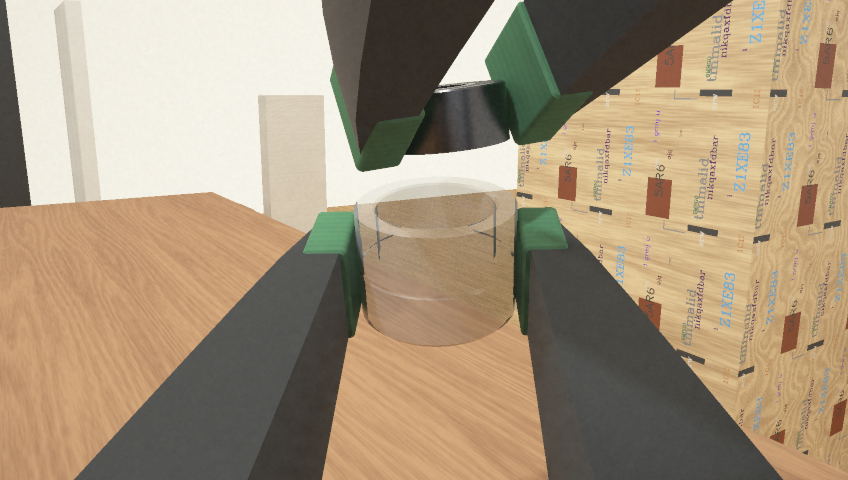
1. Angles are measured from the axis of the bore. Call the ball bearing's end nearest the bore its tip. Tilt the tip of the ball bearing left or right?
Left
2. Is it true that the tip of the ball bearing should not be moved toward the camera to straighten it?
Yes
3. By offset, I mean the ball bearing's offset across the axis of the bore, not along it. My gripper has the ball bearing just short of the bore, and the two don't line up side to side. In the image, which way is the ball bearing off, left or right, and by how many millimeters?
Right, 3 mm
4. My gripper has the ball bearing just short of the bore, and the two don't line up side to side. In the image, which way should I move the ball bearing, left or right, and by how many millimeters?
Left, 3 mm
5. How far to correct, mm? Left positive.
3 mm
